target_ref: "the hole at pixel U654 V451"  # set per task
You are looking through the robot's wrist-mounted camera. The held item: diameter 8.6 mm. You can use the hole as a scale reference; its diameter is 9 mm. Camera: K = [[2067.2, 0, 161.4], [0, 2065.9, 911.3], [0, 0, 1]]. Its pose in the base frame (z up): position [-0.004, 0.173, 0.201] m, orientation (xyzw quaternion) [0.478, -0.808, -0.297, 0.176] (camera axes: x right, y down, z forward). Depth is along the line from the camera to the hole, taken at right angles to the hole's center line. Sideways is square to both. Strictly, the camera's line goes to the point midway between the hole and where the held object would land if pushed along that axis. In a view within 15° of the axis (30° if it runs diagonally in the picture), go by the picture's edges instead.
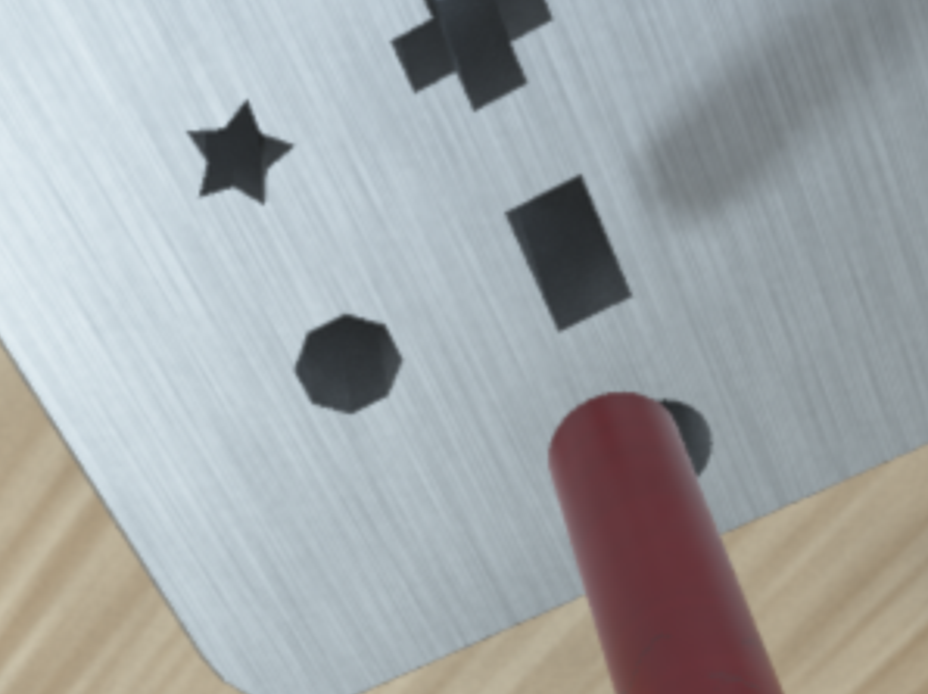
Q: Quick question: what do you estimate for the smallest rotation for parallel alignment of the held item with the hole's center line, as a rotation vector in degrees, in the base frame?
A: [0, 0, 0]
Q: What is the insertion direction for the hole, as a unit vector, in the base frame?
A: [0.00, 0.00, -1.00]
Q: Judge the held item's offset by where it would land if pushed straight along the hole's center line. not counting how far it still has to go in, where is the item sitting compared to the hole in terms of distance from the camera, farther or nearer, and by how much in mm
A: nearer, 15.7 mm
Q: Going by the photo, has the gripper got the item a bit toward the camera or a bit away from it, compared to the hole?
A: A bit toward the camera, 15.7 mm.
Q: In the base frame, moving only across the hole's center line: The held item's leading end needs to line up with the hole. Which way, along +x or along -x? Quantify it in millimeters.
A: 15.8 mm -x
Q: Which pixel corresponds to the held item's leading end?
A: (612, 451)
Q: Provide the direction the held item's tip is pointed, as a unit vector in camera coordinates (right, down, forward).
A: [0.00, -0.65, 0.76]
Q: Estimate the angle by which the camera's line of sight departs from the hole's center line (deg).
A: 31
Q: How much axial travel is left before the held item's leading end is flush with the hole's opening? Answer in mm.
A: 24.5 mm
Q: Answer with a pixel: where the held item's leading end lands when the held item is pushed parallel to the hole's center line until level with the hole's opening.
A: (559, 295)
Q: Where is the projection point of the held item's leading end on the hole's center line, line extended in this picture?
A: (718, 617)
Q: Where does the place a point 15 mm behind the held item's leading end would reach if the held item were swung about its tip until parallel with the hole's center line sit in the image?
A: (653, 569)
